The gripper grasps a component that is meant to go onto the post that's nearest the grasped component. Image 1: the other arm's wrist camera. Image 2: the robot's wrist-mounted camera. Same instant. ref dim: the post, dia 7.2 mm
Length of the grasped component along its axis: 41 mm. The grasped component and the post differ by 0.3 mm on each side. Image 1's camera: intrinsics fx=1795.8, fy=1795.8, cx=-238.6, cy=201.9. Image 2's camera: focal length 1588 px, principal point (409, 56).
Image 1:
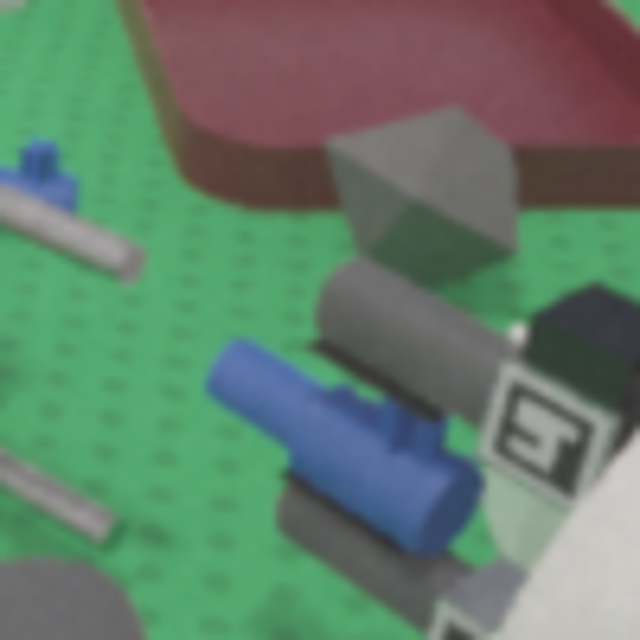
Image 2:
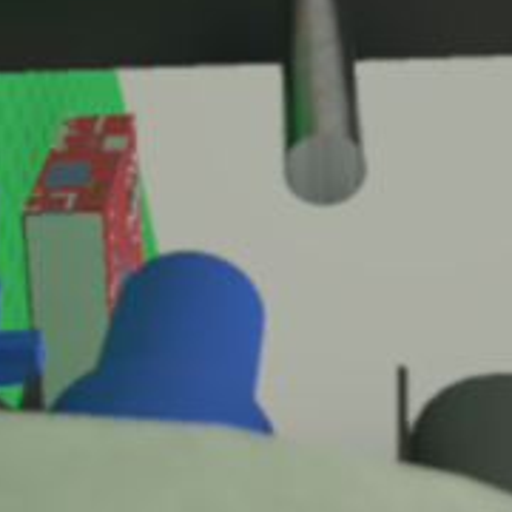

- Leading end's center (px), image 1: (229, 368)
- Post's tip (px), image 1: (132, 265)
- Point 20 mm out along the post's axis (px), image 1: (237, 312)
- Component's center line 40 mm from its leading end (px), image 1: (445, 507)
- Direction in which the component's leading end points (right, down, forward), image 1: [-0.57, -0.42, 0.70]
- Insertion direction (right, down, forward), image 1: [-0.65, -0.33, 0.68]
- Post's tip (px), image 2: (325, 170)
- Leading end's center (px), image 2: (190, 315)
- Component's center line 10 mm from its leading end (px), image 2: (174, 388)
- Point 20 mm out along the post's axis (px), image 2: (334, 307)
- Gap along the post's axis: 19.4 mm
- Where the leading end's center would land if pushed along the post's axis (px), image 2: (199, 180)
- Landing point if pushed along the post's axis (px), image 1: (130, 322)
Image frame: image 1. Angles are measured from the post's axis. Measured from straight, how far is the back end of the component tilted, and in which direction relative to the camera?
3°, toward the camera
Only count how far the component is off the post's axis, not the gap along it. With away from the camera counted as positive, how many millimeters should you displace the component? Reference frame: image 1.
-6.8 mm
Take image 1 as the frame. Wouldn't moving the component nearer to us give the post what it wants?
Yes
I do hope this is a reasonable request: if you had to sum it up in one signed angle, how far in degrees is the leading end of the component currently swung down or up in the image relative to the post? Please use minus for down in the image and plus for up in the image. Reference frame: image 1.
+7°
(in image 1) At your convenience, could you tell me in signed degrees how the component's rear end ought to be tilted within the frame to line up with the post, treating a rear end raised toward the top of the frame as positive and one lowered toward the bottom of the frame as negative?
+7°
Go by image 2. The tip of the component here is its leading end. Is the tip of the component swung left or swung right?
It's swung right.
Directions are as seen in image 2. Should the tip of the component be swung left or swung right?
It should be swung left.
